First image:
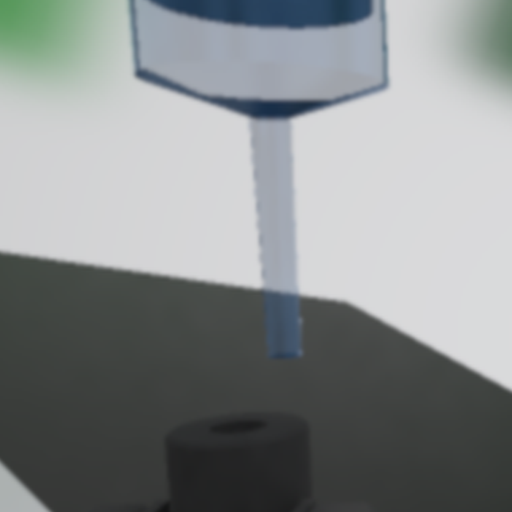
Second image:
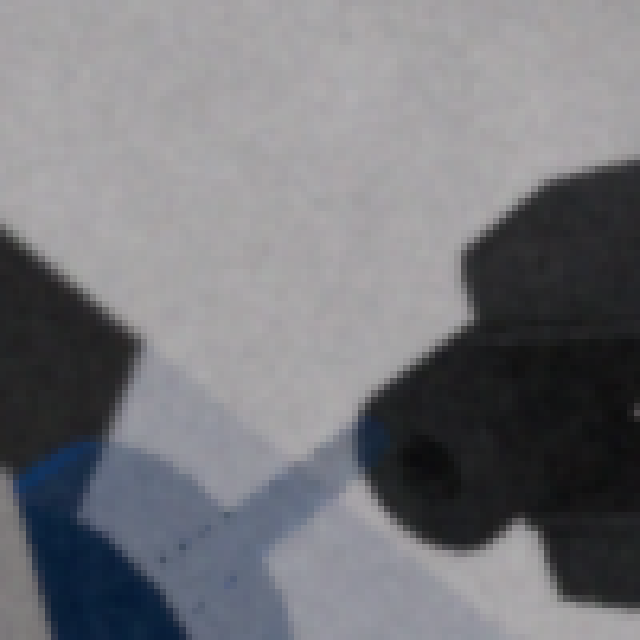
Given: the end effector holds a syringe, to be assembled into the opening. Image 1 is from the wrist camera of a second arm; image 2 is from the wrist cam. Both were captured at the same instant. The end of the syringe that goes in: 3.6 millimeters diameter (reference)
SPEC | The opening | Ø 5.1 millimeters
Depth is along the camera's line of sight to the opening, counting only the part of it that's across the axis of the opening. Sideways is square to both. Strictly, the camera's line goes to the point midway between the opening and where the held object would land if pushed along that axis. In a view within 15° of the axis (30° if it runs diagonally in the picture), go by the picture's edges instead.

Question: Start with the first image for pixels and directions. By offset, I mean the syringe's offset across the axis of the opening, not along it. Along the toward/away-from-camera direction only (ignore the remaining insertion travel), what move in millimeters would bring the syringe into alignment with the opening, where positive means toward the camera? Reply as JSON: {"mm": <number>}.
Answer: {"mm": -4}

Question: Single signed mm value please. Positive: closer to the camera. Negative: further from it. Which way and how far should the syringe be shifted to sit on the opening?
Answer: -4
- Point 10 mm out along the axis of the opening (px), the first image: (231, 323)
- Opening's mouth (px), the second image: (429, 469)

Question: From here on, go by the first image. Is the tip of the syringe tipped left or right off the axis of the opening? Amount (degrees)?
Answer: 0 degrees
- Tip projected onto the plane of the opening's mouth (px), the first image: (289, 430)
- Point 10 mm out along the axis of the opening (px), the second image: (352, 532)
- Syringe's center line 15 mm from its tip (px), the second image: (244, 535)
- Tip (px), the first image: (284, 356)
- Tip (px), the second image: (372, 437)
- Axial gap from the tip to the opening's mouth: 7 mm
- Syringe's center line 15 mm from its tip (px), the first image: (274, 192)
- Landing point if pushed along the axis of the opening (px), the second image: (427, 395)
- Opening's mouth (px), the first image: (238, 426)

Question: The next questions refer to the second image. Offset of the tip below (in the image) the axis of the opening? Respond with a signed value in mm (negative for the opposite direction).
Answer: -4

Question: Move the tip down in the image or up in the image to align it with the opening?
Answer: Down
